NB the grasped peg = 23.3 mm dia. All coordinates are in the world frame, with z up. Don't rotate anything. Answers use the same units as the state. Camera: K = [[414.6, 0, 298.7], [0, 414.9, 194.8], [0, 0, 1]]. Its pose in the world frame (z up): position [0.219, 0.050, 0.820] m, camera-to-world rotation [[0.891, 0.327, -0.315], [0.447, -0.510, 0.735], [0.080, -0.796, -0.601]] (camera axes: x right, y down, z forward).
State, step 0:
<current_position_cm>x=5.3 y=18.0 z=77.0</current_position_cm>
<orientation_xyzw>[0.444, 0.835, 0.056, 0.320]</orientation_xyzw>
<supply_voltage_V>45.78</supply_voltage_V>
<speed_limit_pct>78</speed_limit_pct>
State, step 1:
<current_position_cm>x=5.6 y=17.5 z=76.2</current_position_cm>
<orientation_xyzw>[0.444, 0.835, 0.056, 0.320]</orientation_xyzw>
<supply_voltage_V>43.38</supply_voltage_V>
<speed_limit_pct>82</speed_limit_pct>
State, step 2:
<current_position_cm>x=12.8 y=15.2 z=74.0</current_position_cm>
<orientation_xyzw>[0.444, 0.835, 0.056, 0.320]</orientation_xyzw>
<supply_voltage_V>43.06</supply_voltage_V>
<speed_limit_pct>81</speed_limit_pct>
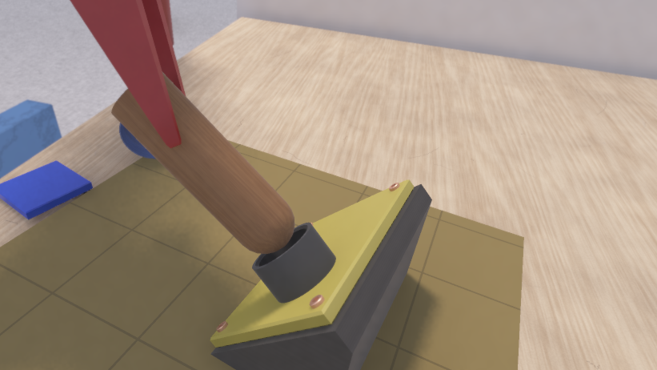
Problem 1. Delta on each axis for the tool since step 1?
x=7.2 y=-2.3 z=-2.2
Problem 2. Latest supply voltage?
43.06 V
